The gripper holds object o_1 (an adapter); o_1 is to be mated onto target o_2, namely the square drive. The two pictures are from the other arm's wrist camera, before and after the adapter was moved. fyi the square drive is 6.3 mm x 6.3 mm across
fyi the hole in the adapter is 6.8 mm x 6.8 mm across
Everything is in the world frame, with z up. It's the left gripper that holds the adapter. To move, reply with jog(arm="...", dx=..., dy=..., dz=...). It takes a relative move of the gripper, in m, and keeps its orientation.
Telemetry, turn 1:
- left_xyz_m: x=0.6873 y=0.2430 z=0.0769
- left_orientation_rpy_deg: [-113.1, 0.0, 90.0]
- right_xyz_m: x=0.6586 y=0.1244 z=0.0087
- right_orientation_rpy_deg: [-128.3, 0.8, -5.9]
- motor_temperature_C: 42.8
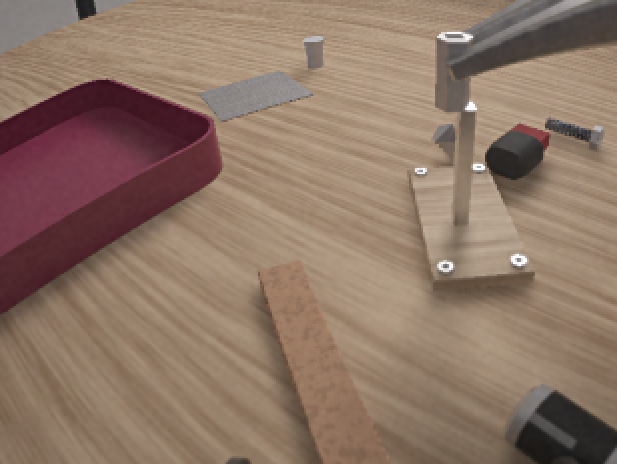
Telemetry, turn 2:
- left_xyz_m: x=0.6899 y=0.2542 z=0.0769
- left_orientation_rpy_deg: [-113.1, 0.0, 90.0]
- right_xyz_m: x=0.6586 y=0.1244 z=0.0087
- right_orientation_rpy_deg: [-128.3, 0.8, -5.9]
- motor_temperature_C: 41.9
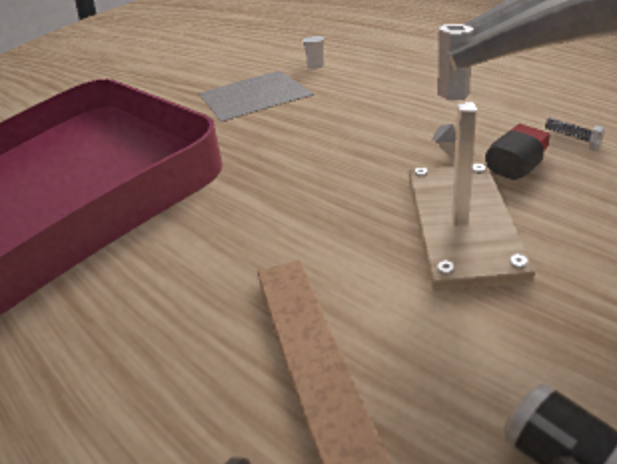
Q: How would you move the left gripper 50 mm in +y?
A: jog(arm="left", dx=0.0000, dy=0.0500, dz=0.0000)

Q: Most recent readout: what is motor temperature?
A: 41.9 C
